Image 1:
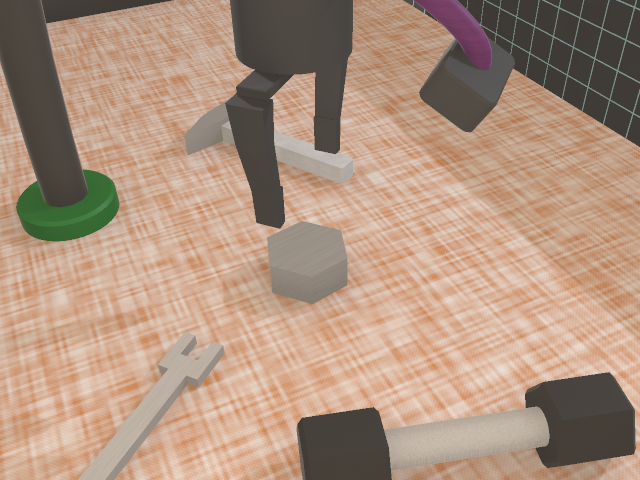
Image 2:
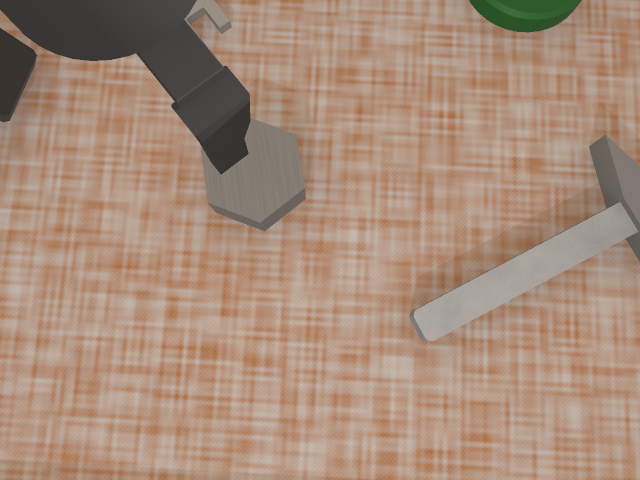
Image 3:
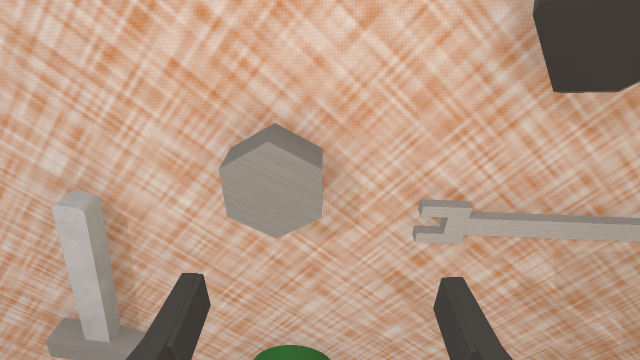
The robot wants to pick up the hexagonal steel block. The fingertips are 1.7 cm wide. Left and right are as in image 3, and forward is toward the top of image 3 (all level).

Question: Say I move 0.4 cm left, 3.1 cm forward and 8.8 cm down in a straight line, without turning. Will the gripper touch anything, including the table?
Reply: No.
